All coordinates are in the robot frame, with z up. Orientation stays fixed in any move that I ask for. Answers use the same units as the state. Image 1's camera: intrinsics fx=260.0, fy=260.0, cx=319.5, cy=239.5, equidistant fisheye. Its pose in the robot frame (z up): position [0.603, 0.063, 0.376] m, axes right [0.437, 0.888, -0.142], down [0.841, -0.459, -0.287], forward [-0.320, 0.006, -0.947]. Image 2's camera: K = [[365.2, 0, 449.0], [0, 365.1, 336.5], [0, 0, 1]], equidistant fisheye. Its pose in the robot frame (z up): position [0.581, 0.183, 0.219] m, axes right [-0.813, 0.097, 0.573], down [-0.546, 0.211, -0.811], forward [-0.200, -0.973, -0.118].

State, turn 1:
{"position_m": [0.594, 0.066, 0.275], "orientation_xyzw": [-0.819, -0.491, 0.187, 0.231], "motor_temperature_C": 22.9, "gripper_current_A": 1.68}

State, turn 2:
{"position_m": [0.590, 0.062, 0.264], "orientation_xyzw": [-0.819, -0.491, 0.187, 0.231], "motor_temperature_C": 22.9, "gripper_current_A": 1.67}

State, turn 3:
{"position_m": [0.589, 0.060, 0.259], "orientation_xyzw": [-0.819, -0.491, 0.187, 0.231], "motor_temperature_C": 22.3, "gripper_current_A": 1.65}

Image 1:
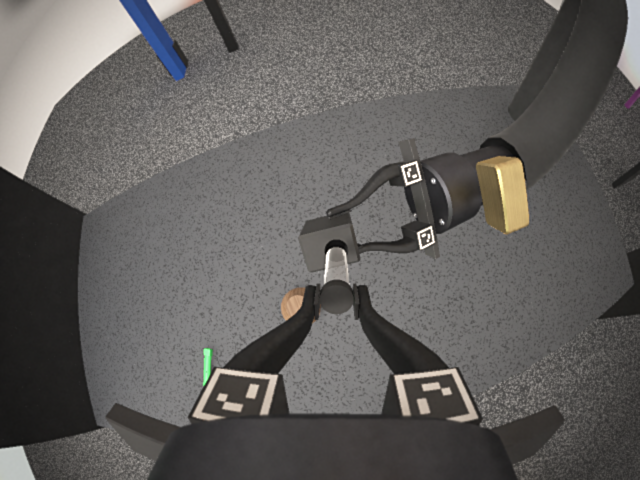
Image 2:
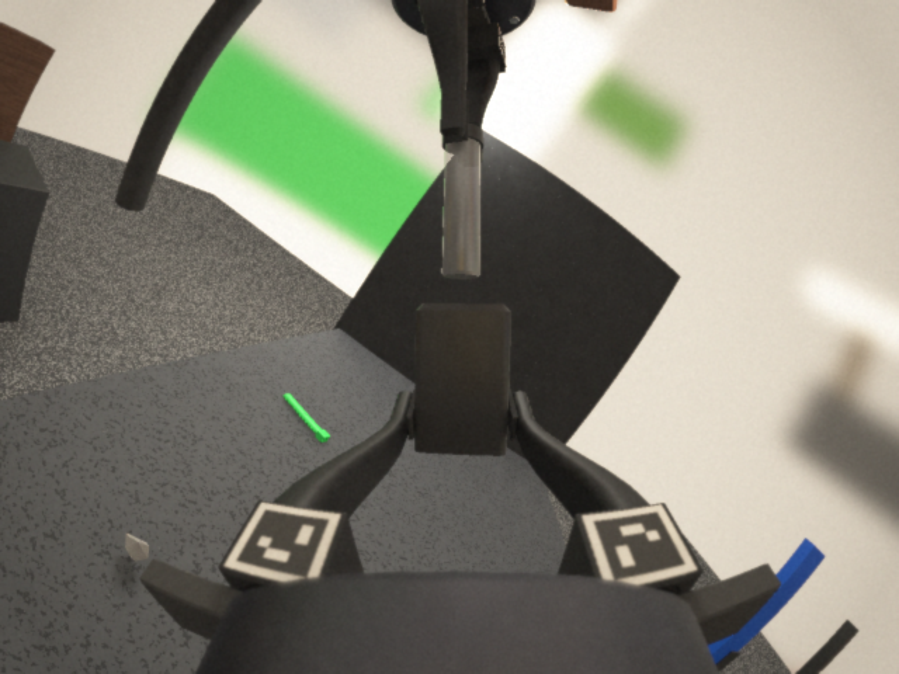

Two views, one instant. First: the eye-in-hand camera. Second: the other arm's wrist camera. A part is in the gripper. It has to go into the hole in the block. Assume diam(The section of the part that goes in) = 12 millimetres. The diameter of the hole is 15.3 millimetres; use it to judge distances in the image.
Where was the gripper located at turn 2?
[0.590, 0.062, 0.264]

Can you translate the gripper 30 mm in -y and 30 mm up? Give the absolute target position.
[0.589, 0.030, 0.289]

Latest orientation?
[-0.819, -0.491, 0.187, 0.231]
